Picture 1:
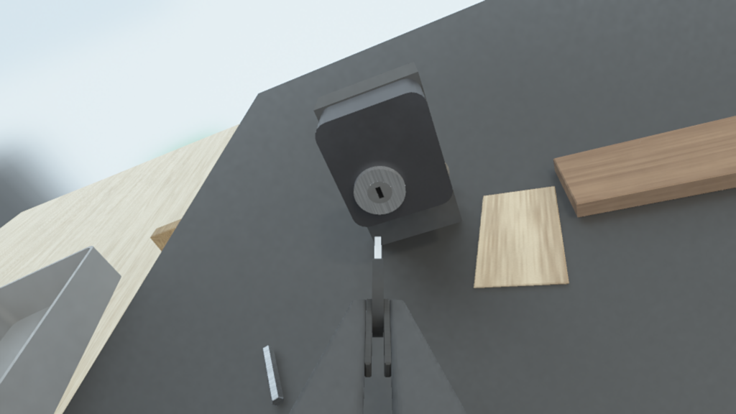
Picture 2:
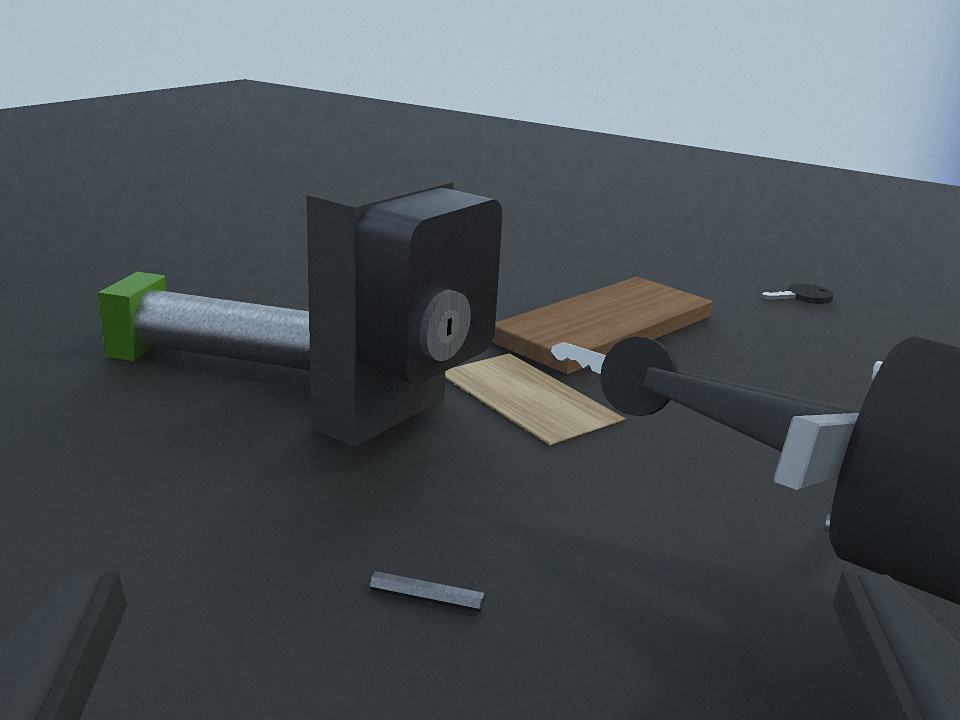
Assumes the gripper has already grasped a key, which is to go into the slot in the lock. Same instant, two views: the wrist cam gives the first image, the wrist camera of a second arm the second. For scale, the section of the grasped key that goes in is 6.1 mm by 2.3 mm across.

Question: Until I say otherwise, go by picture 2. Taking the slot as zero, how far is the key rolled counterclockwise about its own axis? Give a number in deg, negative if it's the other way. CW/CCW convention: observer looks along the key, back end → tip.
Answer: -20

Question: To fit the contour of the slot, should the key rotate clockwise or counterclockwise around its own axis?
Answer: counterclockwise

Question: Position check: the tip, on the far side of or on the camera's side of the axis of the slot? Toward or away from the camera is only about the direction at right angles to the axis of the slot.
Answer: camera's side

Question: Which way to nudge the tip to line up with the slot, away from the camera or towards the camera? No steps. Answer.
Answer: away
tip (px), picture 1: (377,238)
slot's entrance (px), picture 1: (379,192)
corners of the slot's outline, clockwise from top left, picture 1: (374,188), (379,186), (384,197), (379,198)
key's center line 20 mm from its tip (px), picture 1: (377,273)
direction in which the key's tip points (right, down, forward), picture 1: [0.00, -0.53, 0.85]
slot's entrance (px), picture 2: (449,326)
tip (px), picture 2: (553,349)
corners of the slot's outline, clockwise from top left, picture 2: (447,319), (451,317), (451,334), (446,336)
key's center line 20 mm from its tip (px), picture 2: (607,366)
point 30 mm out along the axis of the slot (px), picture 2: (520,350)
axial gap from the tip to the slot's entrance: 42.5 mm
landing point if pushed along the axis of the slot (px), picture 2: (449,315)
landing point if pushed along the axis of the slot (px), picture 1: (376,185)
